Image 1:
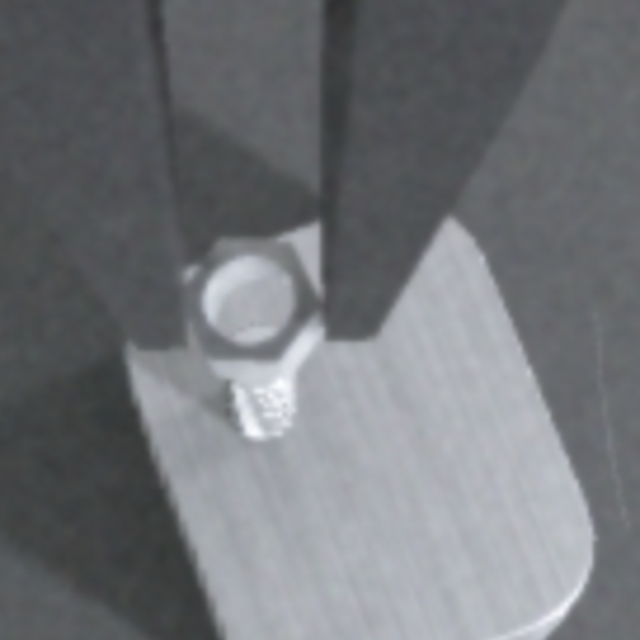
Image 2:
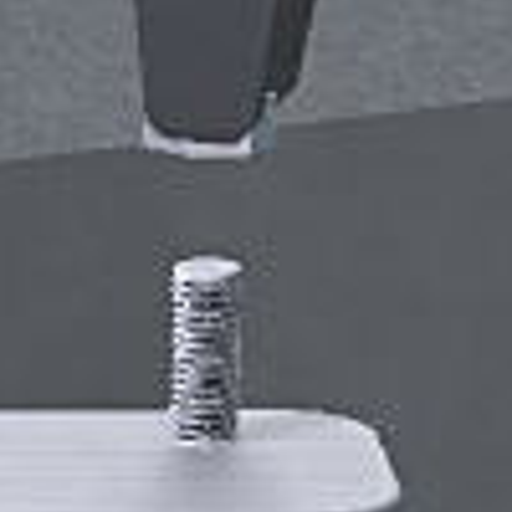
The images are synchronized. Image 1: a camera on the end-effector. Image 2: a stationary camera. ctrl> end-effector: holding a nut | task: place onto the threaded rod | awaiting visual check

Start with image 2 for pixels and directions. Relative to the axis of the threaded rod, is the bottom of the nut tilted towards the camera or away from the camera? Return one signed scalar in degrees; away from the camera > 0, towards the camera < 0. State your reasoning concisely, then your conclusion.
Bottom at (207, 151)
10 mm back along its center line: (212, 33)
If it were straight, that would be at (208, 35)
The difference has a component of 3.3 px away from the camera
At about 2.49 px/mm, that's 3.3 / 2.49 = 1.3 mm
Its back end leans asin(1.3 / 10) = 7° that way, so its bottom points towards the camera
So: -7
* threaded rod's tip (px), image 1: (258, 357)
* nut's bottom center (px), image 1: (259, 320)
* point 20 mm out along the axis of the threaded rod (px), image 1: (254, 276)
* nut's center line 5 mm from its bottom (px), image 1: (249, 300)
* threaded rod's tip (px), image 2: (207, 266)
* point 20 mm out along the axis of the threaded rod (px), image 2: (210, 35)
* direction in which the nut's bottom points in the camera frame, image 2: [-0.03, 0.99, 0.11]
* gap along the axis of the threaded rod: 10.1 mm
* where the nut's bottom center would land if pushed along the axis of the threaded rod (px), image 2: (205, 267)
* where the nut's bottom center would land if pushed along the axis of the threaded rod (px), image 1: (261, 358)
